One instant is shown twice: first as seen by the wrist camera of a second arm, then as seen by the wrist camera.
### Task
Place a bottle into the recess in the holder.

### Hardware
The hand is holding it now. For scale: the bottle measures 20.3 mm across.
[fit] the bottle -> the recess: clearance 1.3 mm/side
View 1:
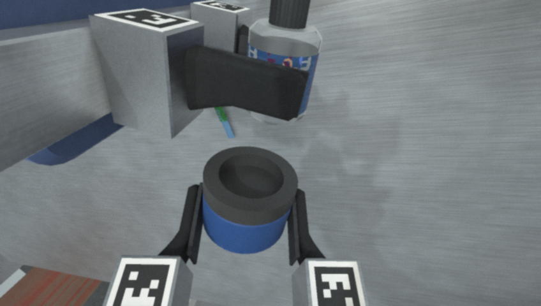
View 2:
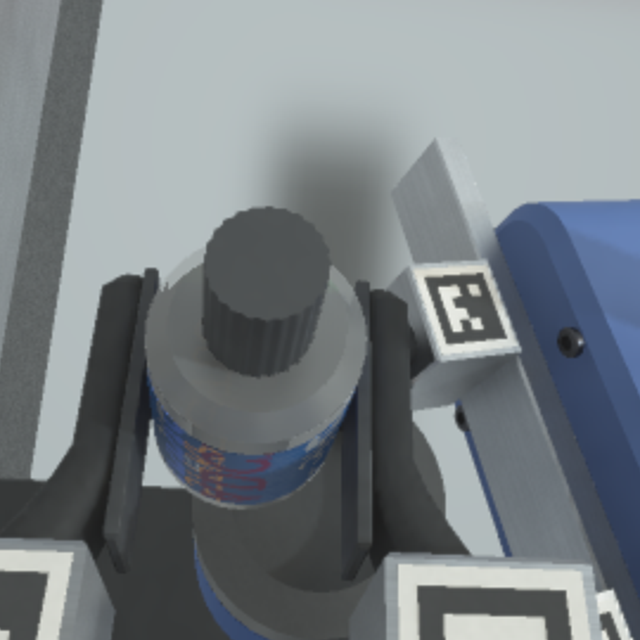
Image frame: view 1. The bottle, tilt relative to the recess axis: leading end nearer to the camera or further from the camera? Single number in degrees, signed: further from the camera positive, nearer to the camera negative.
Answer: +1
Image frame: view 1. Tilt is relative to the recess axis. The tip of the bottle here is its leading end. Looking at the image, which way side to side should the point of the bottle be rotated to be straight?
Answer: Left
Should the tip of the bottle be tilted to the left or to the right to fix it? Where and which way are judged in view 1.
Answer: The tip should be tilted to the left.
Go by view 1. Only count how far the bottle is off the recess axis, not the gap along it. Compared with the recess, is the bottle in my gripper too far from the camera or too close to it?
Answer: It's too far from the camera.
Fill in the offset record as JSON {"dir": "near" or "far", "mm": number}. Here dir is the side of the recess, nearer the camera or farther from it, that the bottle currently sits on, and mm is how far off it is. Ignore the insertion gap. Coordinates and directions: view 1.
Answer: {"dir": "far", "mm": 10.0}
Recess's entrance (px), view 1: [251, 174]
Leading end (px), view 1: [274, 112]
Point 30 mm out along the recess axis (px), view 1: [264, 94]
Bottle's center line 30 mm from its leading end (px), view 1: [288, 11]
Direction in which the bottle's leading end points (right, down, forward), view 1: [-0.12, 0.79, 0.60]
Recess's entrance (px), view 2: [320, 496]
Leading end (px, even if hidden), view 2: [244, 420]
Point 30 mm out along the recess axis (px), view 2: [346, 409]
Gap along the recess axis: 20.0 mm
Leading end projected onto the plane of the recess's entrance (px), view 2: [241, 476]
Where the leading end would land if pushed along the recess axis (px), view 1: [265, 158]
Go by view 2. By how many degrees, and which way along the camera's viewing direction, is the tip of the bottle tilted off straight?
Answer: 2° away from the camera
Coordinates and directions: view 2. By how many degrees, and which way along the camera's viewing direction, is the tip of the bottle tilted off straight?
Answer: 2° away from the camera
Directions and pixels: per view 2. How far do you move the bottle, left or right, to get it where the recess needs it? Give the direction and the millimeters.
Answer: 10.7 mm right
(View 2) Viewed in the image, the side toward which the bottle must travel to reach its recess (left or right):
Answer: Right
